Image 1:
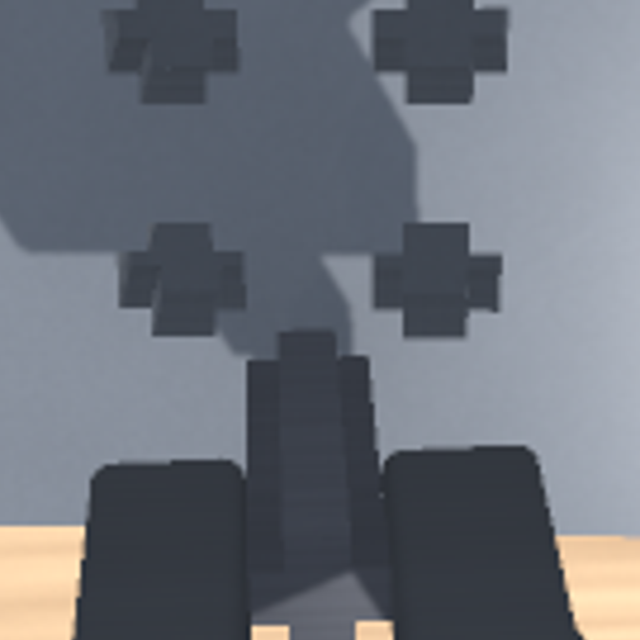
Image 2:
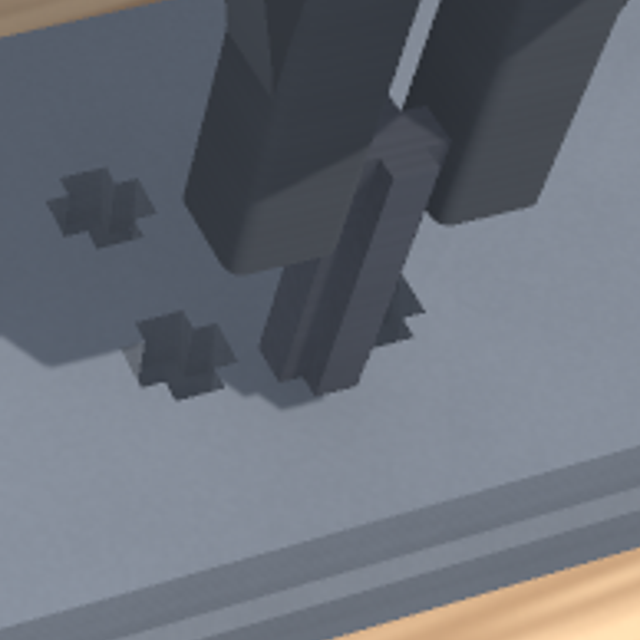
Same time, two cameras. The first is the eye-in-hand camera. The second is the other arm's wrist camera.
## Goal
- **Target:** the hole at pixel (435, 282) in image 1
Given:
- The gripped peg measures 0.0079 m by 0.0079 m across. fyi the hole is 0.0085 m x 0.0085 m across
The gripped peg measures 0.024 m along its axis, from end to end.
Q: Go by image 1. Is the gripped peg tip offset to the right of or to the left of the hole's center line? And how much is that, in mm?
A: Left, 8.0 mm
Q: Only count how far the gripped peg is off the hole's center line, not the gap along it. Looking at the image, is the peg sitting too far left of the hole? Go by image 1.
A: Yes
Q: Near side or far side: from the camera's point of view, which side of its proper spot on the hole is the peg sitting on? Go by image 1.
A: Far side
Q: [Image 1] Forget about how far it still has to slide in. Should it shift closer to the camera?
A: Yes
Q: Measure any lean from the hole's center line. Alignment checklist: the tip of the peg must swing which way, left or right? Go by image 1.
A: right
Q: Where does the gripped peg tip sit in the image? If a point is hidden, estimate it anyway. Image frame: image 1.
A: [309, 382]
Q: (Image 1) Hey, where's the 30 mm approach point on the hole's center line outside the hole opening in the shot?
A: [440, 536]
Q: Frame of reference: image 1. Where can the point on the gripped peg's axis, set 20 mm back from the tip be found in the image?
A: [317, 554]
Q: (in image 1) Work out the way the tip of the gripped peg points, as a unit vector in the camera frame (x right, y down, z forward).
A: [0.02, -0.45, 0.89]
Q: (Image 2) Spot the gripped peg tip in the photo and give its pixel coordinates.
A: [313, 354]
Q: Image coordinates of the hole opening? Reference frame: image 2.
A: [367, 305]
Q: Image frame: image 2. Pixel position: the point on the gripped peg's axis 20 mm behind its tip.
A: [375, 175]
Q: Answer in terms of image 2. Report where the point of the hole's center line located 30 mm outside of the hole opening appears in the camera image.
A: [444, 35]
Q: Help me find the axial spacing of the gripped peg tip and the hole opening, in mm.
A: 3.6 mm
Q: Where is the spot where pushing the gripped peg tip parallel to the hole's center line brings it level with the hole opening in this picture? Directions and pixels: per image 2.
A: [305, 382]
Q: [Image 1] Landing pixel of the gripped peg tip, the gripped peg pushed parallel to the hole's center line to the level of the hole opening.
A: [311, 356]
